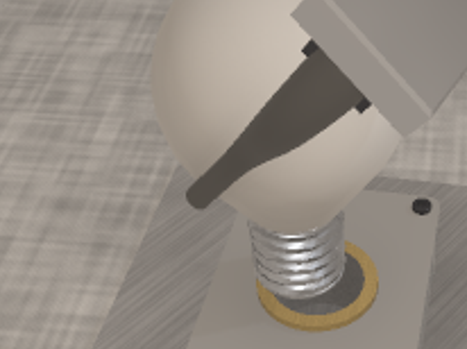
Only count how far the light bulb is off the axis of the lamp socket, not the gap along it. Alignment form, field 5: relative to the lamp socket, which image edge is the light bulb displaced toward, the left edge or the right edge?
Left edge

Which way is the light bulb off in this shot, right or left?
It's off to the left.

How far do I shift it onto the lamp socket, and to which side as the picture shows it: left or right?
4.6 mm to the right

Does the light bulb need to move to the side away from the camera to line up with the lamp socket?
No

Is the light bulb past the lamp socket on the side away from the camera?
Yes
